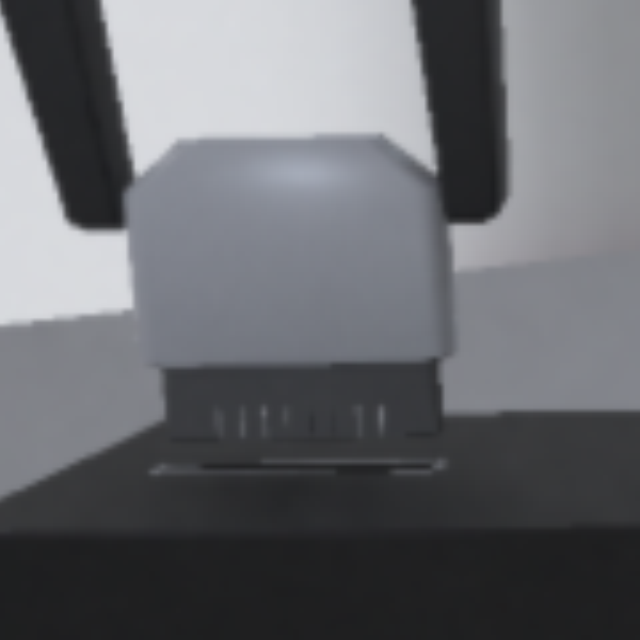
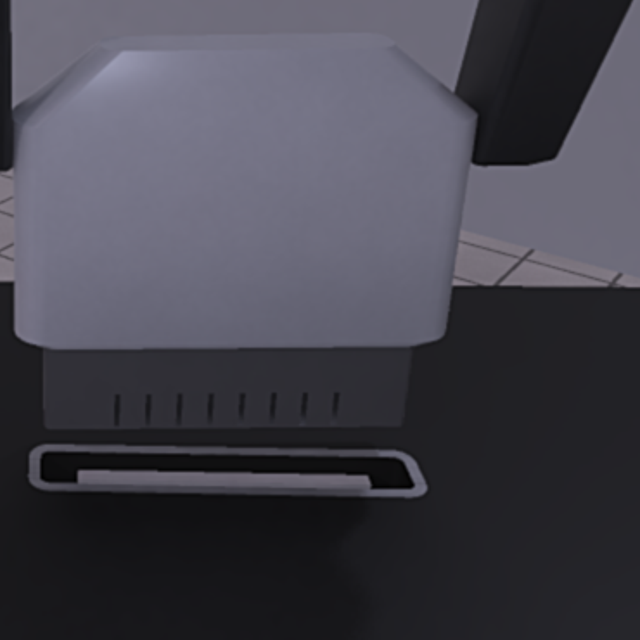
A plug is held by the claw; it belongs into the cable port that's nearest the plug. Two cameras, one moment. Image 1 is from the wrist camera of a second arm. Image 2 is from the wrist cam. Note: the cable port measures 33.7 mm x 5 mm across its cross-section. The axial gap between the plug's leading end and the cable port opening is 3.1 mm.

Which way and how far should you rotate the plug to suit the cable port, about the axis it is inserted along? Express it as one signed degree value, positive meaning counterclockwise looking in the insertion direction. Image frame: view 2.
-2°
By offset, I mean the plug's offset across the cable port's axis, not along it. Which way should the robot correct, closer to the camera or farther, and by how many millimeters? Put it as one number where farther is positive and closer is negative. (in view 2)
-4.0 mm
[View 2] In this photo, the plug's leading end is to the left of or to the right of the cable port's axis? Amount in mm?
Left, 0.6 mm
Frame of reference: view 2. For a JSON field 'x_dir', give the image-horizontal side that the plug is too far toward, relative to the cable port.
left
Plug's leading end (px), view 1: x=307, y=436
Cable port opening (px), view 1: x=297, y=468
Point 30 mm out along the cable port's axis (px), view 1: x=276, y=219
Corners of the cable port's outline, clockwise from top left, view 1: x=154, y=473, x=169, y=465, x=439, y=462, x=428, y=470
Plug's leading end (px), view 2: x=220, y=416
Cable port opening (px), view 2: x=223, y=470
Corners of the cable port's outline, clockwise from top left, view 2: x=40, y=451, x=402, y=457, x=417, y=490, x=39, y=483
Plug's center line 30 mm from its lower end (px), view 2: x=240, y=114
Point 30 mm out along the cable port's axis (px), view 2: x=244, y=166
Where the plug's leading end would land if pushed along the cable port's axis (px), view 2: x=218, y=444
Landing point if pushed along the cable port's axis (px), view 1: x=309, y=461
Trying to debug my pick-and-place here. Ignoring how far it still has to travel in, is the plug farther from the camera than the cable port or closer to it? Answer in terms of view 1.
Farther
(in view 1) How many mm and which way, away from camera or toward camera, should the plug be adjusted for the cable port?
3.8 mm toward the camera.
